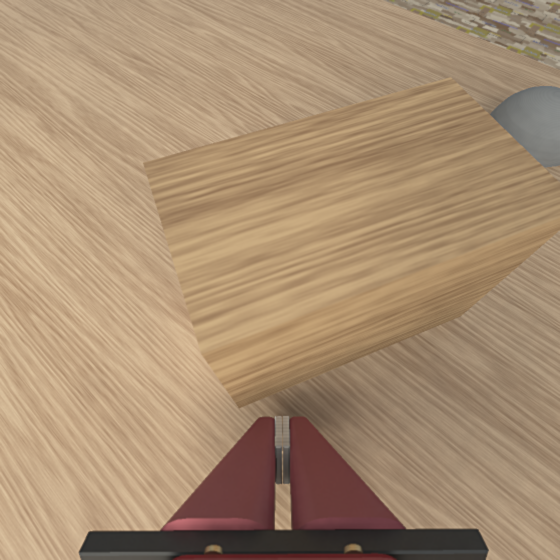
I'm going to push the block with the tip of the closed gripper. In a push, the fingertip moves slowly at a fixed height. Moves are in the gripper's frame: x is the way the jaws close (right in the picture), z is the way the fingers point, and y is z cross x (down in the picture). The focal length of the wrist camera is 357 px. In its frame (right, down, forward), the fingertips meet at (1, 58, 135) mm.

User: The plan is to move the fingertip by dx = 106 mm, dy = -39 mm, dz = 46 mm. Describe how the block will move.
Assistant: It slides along with almost no turn.
